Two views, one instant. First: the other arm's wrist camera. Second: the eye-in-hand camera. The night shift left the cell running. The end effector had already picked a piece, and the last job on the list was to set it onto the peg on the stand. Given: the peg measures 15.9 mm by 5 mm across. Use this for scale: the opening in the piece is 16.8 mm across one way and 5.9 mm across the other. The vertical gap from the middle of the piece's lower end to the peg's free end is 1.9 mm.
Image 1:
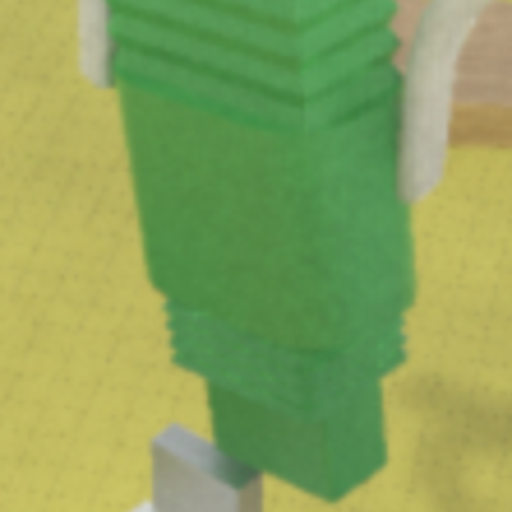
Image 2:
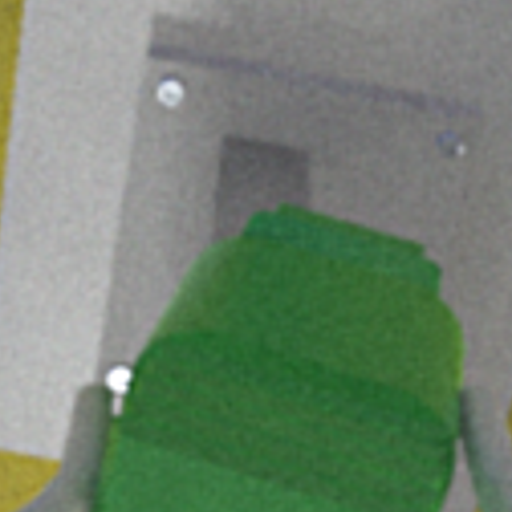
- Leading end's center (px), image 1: [300, 456]
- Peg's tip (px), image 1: [206, 456]
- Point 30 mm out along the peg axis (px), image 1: [202, 277]
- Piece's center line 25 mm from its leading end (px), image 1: [282, 298]
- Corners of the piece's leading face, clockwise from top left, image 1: [212, 449], [270, 409], [391, 464], [333, 507]
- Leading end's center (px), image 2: [341, 257]
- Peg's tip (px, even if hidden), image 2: [258, 279]
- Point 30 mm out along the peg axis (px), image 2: [253, 376]
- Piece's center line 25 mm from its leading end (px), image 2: [319, 328]
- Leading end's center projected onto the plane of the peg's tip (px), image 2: [341, 252]
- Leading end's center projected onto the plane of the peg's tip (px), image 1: [300, 467]
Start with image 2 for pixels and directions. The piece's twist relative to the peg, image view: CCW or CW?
CW
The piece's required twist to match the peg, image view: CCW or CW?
CCW
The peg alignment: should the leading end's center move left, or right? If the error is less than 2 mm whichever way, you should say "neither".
Left
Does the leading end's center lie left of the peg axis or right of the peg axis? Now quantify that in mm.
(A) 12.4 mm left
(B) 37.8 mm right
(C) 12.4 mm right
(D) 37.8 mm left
C
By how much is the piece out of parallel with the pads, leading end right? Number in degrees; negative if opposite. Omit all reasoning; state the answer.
11
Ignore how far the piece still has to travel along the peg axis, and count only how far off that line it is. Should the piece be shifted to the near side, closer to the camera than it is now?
No
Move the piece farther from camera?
Yes
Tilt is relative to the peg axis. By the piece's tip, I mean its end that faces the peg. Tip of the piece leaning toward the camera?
No
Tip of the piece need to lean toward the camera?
Yes
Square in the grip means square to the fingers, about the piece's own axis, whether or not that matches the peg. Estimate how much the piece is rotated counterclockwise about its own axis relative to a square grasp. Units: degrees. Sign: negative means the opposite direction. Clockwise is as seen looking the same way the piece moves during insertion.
-14
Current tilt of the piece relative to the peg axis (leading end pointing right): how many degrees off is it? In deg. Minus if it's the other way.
9
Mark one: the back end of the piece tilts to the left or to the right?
left
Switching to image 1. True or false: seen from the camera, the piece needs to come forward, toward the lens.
False
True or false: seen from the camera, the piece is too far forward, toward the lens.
True
